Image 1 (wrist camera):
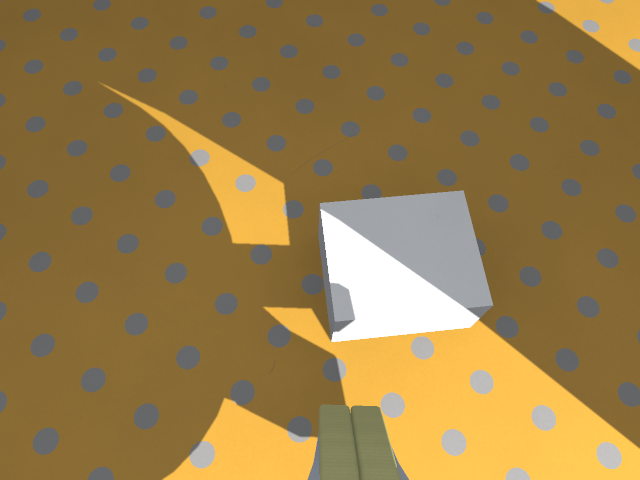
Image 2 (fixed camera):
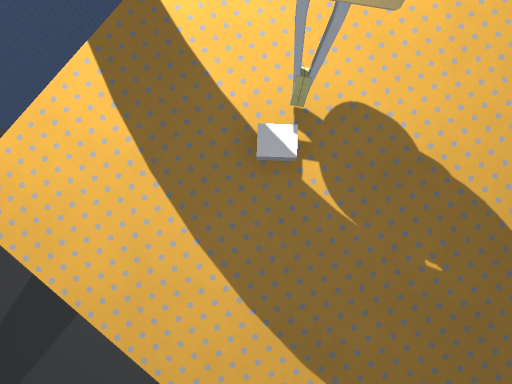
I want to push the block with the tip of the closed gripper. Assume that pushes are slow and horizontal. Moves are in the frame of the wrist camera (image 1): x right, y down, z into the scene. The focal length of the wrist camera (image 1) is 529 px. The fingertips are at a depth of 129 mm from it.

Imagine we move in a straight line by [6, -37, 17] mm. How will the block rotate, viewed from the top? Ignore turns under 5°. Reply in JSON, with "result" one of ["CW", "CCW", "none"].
{"result": "CW"}

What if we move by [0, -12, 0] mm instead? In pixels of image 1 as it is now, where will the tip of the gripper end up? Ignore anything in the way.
[347, 387]
